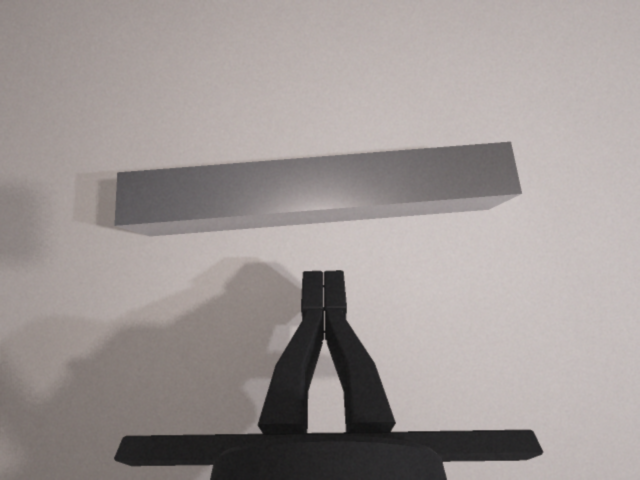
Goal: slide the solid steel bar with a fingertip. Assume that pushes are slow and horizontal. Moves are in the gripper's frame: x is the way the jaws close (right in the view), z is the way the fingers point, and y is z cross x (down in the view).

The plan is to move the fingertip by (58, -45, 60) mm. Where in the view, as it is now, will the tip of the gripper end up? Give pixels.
(435, 134)

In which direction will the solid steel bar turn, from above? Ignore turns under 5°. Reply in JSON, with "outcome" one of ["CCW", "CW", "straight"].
{"outcome": "CCW"}
